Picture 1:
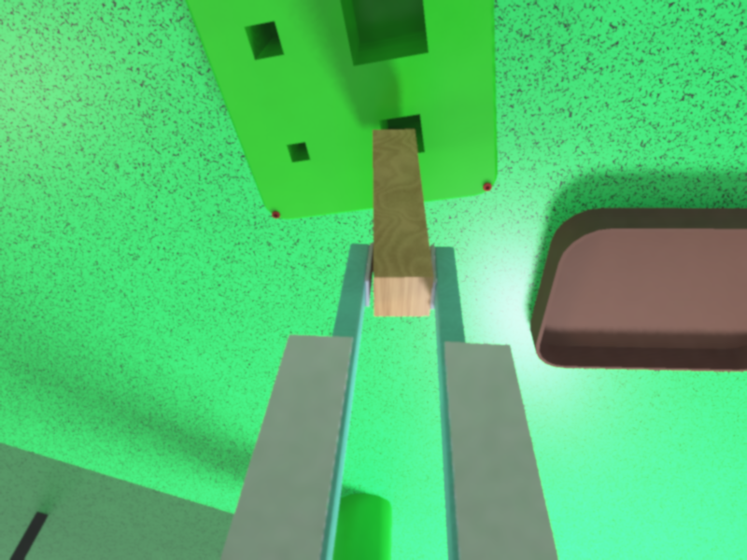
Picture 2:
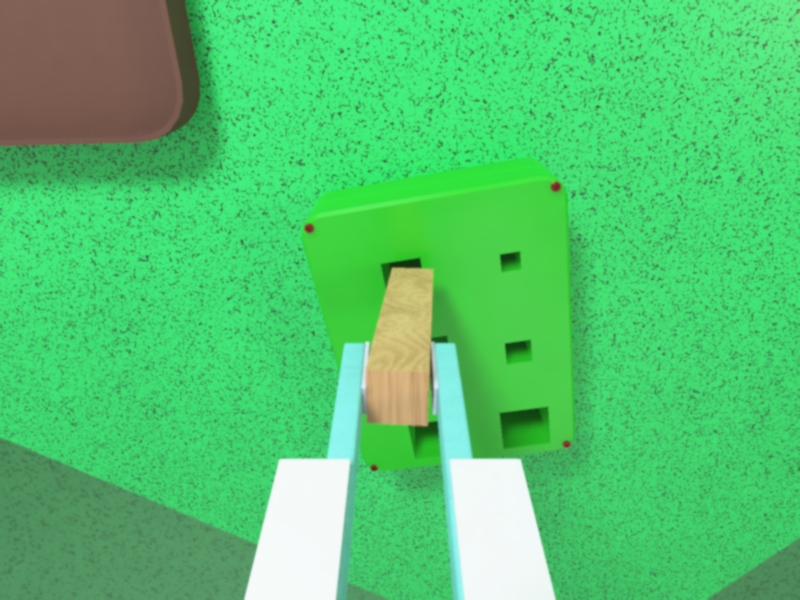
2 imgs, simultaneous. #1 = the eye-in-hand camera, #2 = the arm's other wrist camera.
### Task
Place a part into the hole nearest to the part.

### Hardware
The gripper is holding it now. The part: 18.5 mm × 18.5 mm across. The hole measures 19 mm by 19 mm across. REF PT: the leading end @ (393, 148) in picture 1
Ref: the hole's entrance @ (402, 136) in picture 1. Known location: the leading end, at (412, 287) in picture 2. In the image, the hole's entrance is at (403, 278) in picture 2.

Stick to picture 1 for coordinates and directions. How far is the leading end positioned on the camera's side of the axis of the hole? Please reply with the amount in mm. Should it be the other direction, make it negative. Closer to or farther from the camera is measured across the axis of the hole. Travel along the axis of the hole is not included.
-0.7
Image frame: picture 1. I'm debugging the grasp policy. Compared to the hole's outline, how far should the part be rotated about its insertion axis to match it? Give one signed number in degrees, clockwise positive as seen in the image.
-10°
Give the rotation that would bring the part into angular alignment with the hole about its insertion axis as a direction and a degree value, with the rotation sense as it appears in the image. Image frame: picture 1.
anticlockwise 10 deg
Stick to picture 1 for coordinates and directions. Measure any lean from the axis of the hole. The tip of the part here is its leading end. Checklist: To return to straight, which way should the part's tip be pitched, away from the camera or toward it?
The tip should be pitched 5° away from the camera.
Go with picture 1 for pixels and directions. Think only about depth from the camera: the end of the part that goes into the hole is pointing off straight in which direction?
Toward the camera
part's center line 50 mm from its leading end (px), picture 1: (397, 217)
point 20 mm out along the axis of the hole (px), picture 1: (402, 156)
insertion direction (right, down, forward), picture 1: [0.05, -0.65, 0.76]
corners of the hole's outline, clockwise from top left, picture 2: (380, 263), (420, 257), (426, 293), (387, 299)
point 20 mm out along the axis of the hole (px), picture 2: (403, 297)
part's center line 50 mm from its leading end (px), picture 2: (405, 336)
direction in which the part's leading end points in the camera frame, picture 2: [0.07, -0.38, 0.92]
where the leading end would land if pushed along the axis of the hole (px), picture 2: (412, 277)
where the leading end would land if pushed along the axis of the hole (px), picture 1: (393, 137)
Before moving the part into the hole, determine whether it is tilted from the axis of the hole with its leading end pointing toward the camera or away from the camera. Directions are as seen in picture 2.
away
